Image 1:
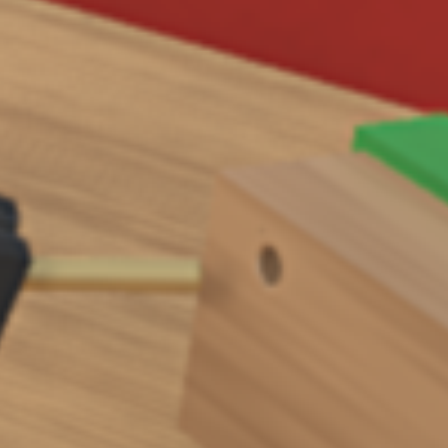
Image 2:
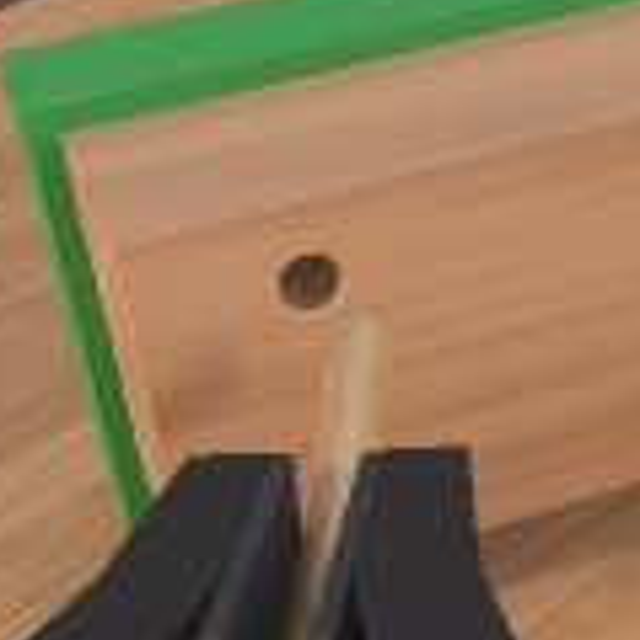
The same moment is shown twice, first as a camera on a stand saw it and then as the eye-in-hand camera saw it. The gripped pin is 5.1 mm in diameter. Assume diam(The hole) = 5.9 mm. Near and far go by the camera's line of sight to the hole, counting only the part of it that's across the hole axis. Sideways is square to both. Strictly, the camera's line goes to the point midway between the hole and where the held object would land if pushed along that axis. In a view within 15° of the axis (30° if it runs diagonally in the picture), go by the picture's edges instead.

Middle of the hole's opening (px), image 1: [268, 266]
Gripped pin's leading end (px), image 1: [200, 275]
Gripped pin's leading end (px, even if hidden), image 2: [363, 337]
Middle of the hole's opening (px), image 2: [310, 285]
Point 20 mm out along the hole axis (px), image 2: [376, 390]
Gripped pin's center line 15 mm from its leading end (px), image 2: [349, 436]
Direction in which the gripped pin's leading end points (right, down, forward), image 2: [0.00, -0.62, 0.79]
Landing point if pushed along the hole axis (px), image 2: [323, 274]
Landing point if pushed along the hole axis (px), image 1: [274, 265]

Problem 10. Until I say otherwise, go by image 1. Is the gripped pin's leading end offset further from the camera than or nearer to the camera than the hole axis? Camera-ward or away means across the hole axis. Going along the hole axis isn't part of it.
Nearer

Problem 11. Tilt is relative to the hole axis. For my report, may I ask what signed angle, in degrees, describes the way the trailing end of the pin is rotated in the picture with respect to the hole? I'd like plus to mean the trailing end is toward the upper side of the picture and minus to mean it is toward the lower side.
+9°

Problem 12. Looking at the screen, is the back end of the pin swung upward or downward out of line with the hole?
upward

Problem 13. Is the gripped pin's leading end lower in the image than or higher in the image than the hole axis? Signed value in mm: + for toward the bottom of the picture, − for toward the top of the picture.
0

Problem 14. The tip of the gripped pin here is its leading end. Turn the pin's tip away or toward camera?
away
